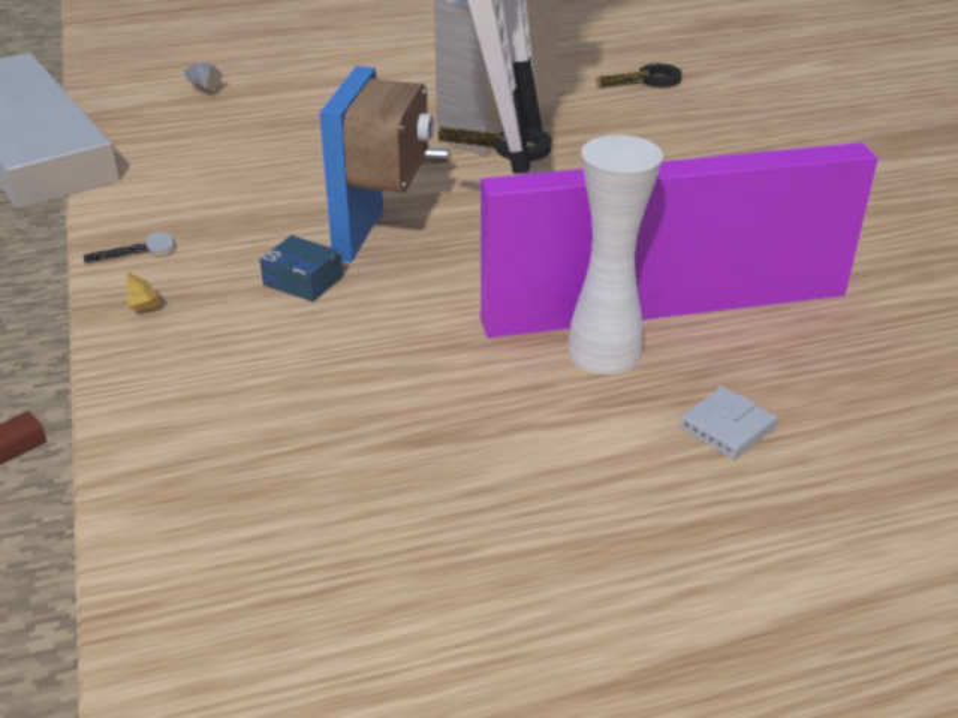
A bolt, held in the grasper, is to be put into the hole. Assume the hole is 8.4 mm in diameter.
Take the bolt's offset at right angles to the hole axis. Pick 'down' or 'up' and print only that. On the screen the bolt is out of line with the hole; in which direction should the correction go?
up
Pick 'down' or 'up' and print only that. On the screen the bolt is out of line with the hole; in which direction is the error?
down
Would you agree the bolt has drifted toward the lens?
No
